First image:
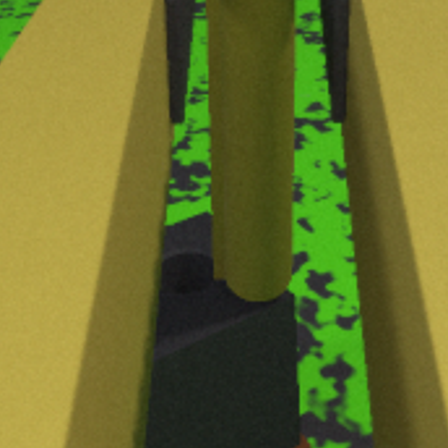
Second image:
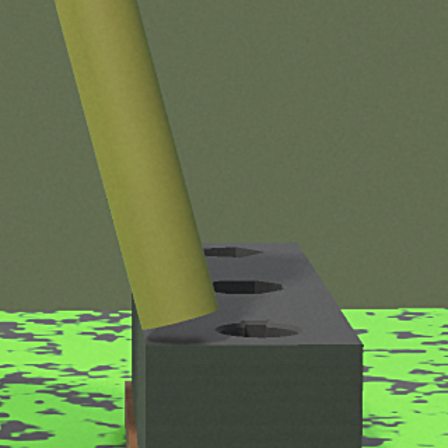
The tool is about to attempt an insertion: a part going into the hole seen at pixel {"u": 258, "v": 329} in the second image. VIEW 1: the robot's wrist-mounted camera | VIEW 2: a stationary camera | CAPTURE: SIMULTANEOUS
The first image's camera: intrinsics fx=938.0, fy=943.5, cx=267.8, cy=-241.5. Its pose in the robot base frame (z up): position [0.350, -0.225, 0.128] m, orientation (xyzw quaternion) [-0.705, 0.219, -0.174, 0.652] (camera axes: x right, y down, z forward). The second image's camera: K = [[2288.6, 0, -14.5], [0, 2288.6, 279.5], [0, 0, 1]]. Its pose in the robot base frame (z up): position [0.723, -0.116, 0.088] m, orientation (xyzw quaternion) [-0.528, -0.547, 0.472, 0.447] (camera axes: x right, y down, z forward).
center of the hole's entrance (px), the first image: (185, 270)
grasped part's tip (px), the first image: (258, 271)
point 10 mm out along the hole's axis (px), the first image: (182, 211)
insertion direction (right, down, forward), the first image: [0.04, 1.00, 0.09]
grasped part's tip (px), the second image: (180, 319)
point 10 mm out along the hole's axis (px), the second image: (259, 257)
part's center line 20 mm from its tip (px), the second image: (142, 175)
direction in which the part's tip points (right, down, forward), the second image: [0.26, 0.97, 0.02]
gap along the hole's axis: 3 mm
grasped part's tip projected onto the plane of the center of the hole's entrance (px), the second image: (180, 339)
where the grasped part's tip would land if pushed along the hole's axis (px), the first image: (259, 288)

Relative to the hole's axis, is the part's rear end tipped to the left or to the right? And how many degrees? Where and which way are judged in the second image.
left, 15°

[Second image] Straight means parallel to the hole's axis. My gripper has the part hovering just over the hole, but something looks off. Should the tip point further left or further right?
Further left.

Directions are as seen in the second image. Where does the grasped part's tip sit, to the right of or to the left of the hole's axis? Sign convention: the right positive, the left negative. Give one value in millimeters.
-11

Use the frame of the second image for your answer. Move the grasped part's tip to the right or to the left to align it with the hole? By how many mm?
right, 11 mm

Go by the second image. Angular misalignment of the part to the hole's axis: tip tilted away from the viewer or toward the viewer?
toward

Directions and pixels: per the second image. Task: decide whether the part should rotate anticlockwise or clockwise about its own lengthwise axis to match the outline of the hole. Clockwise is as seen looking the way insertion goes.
anticlockwise

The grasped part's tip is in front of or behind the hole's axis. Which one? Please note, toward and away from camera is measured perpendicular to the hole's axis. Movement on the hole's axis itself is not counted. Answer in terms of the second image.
in front

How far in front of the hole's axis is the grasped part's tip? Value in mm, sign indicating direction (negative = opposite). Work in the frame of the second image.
8

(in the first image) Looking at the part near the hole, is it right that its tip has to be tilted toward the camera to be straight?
Yes

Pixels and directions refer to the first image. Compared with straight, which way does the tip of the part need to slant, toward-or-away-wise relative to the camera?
Toward the camera
